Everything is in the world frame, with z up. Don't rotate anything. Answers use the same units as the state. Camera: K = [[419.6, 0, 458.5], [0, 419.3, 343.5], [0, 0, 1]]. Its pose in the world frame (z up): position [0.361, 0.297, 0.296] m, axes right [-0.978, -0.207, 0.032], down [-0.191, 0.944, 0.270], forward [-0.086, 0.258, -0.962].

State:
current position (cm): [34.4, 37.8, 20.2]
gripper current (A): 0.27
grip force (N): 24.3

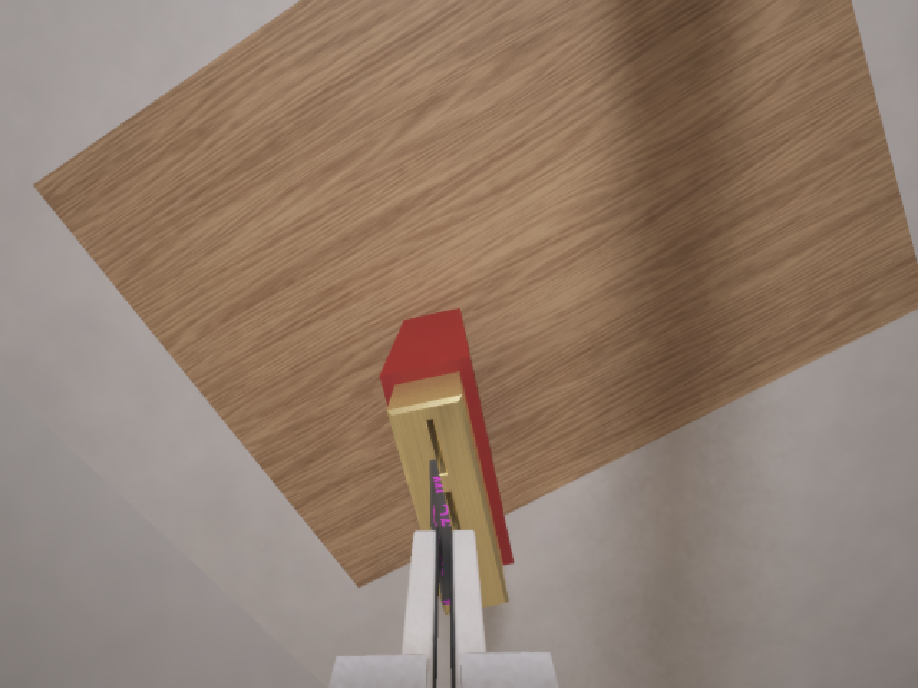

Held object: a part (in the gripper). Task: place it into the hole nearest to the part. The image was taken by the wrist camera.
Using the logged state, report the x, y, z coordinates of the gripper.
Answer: [34.4, 37.8, 20.2]
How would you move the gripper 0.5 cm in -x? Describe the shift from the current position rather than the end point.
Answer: [-0.5, 0.0, 0.0]
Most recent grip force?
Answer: 24.3 N
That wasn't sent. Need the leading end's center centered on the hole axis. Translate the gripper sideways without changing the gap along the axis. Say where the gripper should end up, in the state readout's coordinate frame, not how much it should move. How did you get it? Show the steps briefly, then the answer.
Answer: Now at [34.4, 37.8, 20.2]
Move by [-0.1, 0.1, 0.0]
x: 34.4 - 0.1 = 34.3
y: 37.8 + 0.1 = 37.9
z: 20.2 + 0.0 = 20.2
So: [34.3, 37.9, 20.2]
